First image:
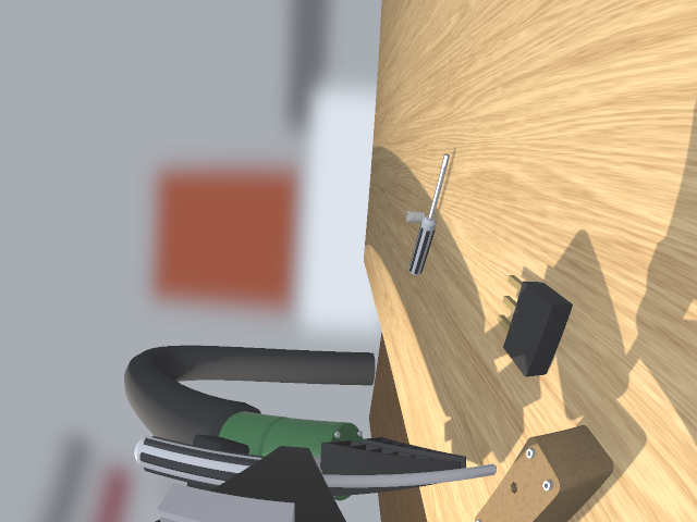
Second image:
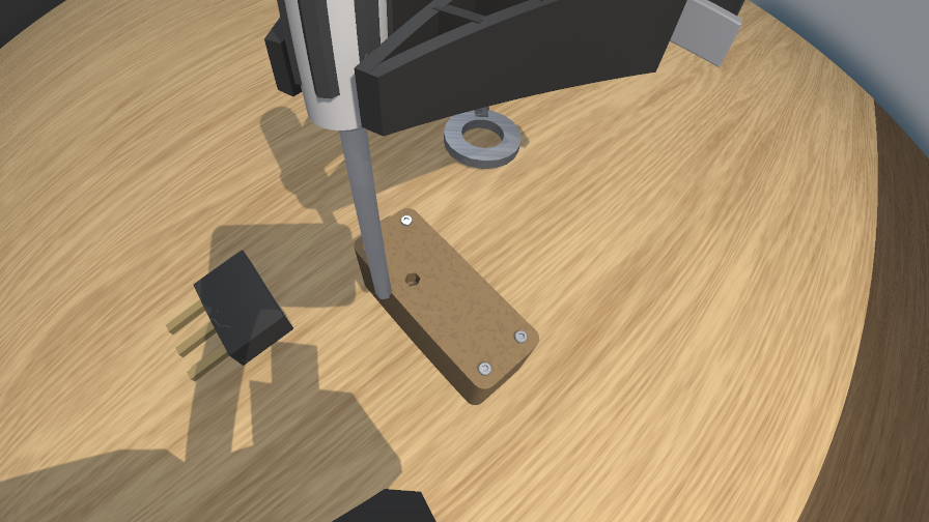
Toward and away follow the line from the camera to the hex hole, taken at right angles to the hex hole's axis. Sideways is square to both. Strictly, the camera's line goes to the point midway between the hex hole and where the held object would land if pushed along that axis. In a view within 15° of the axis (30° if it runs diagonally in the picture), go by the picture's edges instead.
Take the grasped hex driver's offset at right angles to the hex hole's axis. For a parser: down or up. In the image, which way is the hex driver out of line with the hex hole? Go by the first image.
up

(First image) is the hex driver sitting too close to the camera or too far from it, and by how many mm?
too far from the camera, 5.8 mm
